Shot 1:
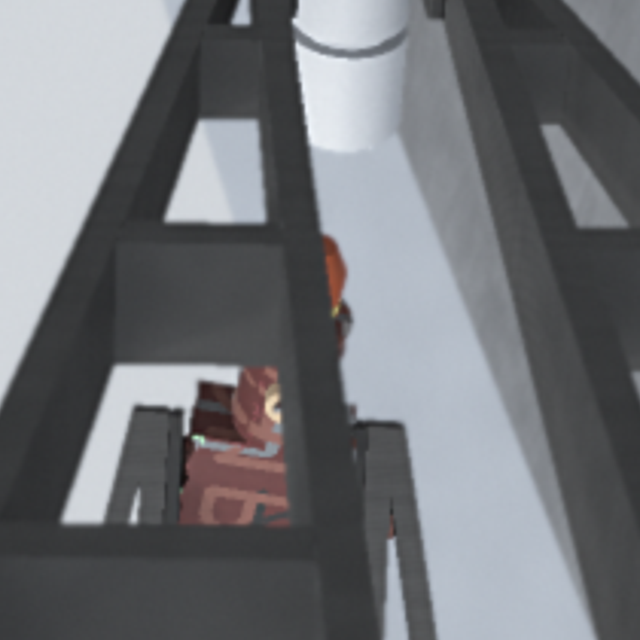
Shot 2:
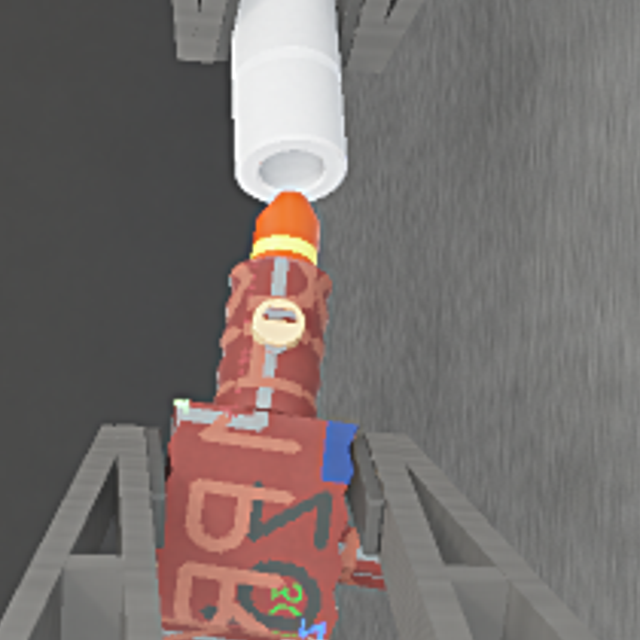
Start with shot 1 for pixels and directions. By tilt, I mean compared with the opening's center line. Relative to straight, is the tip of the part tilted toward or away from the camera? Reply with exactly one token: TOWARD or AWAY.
TOWARD
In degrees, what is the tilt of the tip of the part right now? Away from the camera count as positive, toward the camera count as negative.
-6°
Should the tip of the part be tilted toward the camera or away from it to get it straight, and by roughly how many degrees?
Away from the camera, 6°
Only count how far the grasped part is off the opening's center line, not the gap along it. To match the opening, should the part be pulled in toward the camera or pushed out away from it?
Pushed out
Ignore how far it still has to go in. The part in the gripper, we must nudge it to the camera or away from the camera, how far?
Away from the camera, 7 mm.
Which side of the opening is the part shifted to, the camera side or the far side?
The camera side, 7 mm.
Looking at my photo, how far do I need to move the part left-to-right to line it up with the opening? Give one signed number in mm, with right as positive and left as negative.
+1 mm
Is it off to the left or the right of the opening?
left
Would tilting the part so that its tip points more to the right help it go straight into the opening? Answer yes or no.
no
